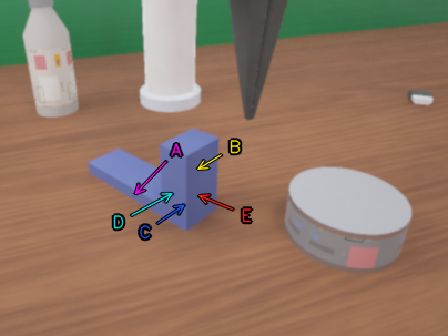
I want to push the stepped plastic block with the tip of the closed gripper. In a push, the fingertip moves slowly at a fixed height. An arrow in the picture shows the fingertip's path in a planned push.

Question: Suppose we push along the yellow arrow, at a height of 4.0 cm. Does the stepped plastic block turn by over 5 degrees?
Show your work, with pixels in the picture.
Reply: The push goes from (221, 155) to (198, 168).
In the picture, it goes mostly left.
The center of mass is at (166, 178). Projected to the push's height, it's at (166, 162).
The push's line passes below the center of mass.
Pushing left, below the center of mass, turns it clockwise.
Answer: Yes.
